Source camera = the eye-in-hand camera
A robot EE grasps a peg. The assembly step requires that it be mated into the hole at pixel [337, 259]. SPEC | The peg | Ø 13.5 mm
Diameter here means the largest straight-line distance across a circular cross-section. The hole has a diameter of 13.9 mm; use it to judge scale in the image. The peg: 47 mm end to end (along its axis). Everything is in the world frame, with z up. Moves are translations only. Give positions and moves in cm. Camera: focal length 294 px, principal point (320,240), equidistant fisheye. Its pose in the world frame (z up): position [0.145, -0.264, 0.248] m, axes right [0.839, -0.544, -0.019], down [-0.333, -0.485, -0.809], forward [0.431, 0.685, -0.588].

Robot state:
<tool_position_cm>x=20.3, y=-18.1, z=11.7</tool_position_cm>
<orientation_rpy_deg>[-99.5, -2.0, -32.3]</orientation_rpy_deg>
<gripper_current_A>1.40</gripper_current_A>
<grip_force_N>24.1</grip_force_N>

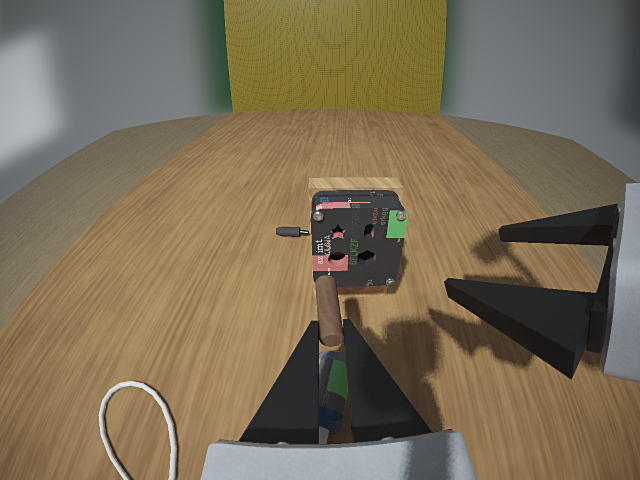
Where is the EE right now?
x=20.3, y=-18.1, z=11.7

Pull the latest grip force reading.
24.1 N

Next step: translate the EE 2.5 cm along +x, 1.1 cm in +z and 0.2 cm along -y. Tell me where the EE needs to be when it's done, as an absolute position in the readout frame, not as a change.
x=22.8, y=-18.3, z=12.8
